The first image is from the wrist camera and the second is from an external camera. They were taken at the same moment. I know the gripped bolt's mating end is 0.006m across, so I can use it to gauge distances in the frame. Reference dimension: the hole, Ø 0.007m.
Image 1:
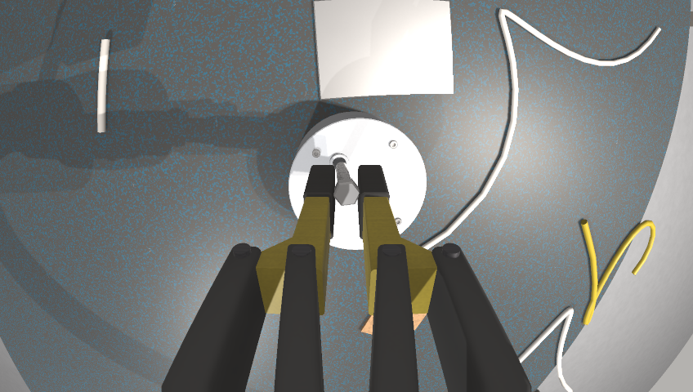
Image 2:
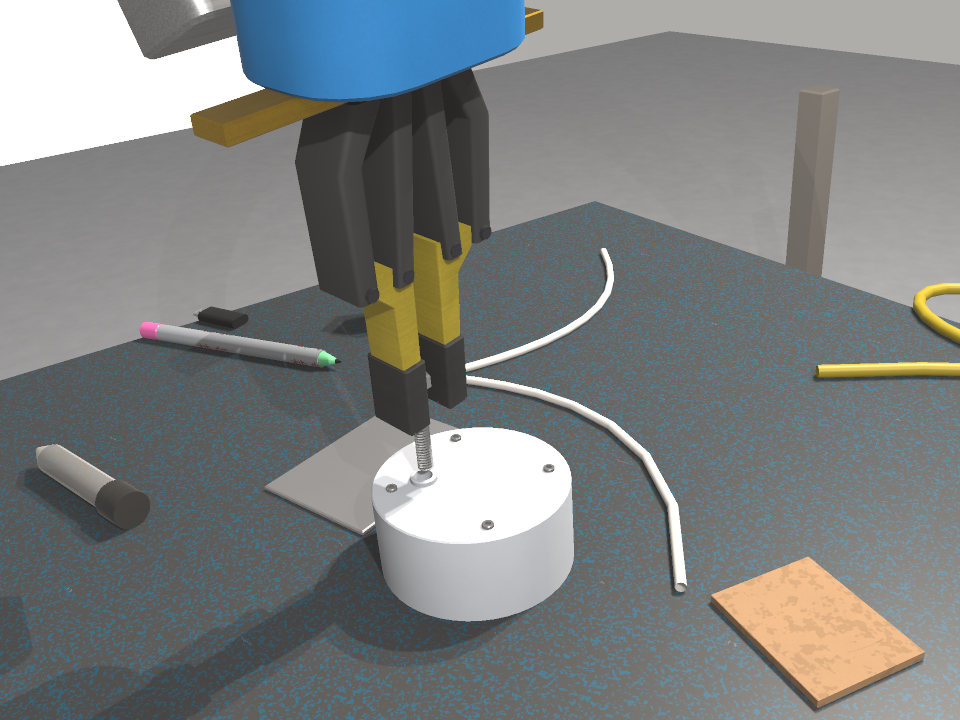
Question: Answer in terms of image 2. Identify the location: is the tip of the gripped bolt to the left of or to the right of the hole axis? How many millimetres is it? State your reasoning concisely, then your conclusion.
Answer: Leading end at [425, 466], hole at [423, 475]
Gap along the axis ≈ 3.6 mm
Pushed straight in, it lands at [426, 474]
Its miss has a component of 3.5 px to the right
Scale that way ≈ 2.7 px/mm
Offset = 3.5 / 2.7 = 1.3 mm
Final answer: 1.3 mm right
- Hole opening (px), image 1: [339, 163]
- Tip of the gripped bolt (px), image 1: [341, 167]
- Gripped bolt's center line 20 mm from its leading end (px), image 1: [343, 179]
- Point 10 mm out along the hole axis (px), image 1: [340, 169]
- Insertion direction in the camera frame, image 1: [-0.07, -0.35, 0.94]
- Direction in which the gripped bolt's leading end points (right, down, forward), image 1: [-0.07, -0.35, 0.94]
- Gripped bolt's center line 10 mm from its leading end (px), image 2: [423, 444]
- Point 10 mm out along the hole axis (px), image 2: [420, 452]
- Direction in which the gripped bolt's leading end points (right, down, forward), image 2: [0.07, 0.89, 0.46]
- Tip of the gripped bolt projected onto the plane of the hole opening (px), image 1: [341, 165]
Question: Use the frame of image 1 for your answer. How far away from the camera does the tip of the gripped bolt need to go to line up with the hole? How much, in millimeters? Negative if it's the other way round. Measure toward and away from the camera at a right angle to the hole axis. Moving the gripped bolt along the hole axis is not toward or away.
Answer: -1.1
